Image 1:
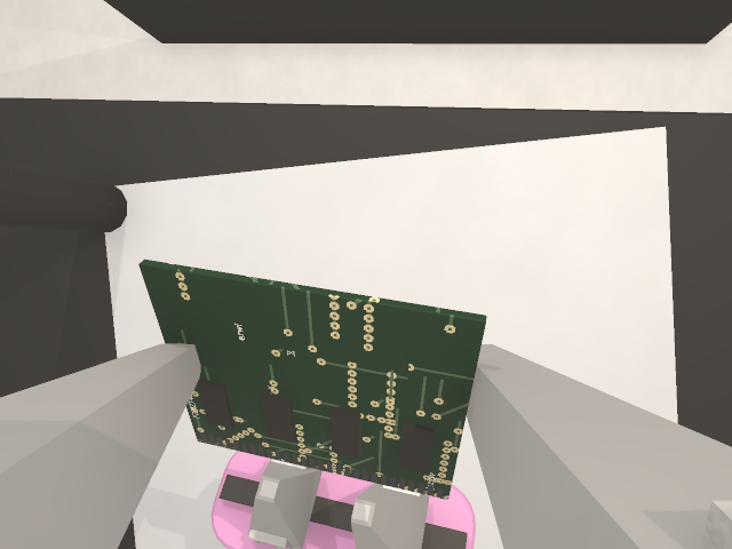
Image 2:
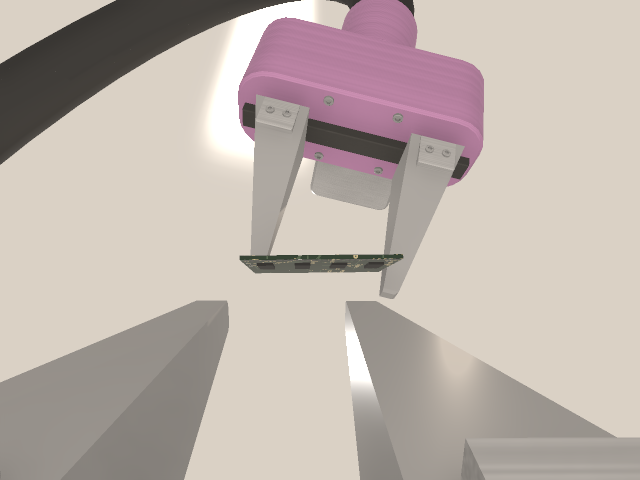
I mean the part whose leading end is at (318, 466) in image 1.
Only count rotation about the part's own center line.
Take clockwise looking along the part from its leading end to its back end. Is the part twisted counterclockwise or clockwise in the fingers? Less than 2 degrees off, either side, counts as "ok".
Counterclockwise

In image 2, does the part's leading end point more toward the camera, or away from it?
Toward
